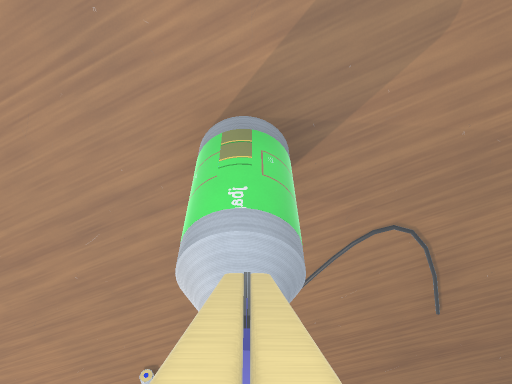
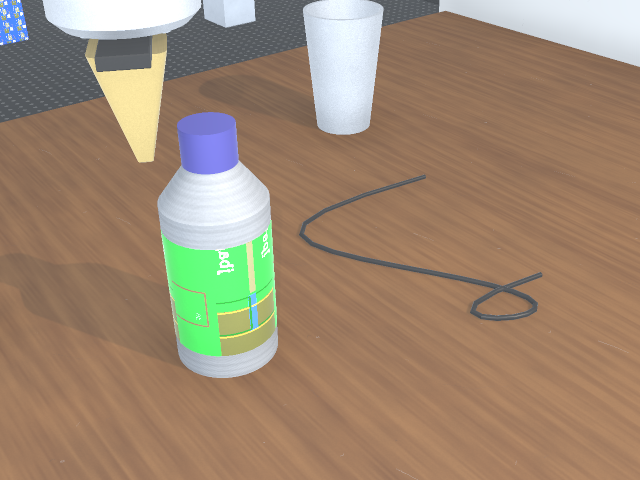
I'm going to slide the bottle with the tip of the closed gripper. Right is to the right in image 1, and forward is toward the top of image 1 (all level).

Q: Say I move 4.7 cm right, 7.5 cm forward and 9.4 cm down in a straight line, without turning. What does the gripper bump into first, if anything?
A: Nothing
